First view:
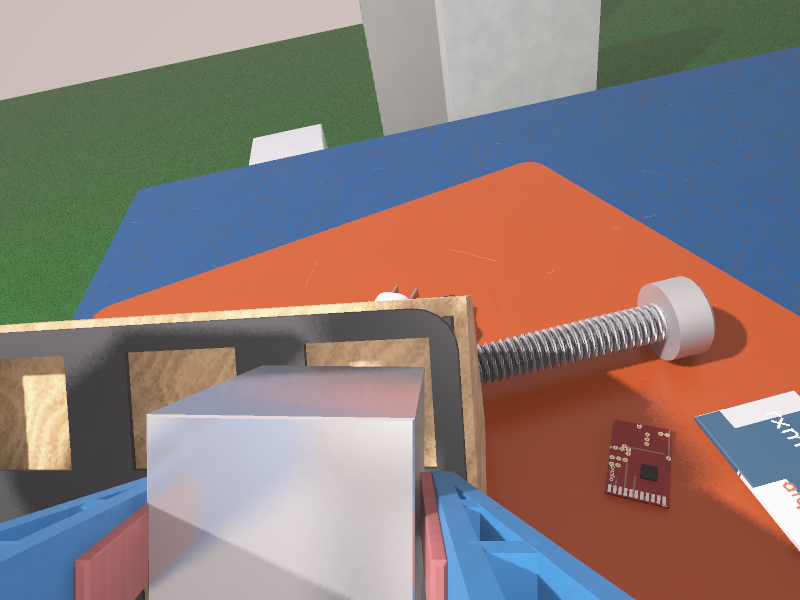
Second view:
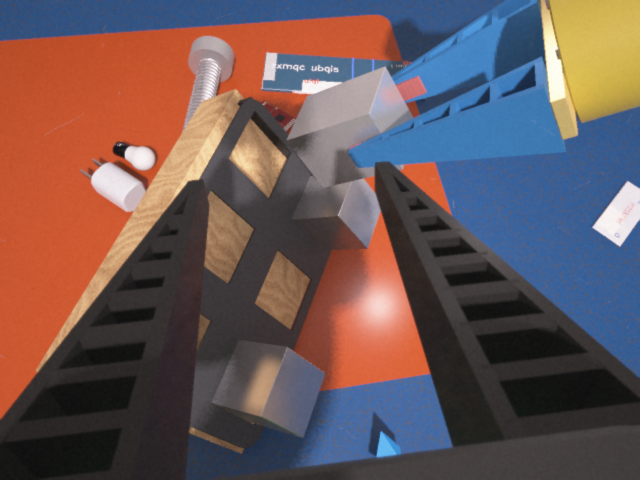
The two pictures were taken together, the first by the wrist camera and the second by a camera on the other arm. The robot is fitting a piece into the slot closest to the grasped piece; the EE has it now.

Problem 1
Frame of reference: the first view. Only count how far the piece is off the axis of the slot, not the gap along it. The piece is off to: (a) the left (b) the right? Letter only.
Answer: b

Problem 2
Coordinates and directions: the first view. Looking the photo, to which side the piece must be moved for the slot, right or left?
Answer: Left

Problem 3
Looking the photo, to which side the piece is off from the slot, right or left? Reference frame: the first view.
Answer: Right

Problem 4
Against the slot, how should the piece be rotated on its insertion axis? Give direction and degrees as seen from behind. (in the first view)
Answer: Anticlockwise 4°

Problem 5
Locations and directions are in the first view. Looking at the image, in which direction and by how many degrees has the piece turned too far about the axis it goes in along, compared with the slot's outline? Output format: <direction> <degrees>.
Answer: clockwise 4

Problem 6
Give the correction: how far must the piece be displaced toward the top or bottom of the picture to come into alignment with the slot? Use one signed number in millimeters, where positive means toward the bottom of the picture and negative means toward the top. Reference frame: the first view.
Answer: -1.4 mm

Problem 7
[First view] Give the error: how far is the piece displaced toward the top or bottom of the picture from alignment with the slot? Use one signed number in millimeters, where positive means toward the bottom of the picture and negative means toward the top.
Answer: +1.4 mm

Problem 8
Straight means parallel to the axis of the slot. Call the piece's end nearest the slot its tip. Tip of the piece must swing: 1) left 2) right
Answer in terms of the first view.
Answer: 2
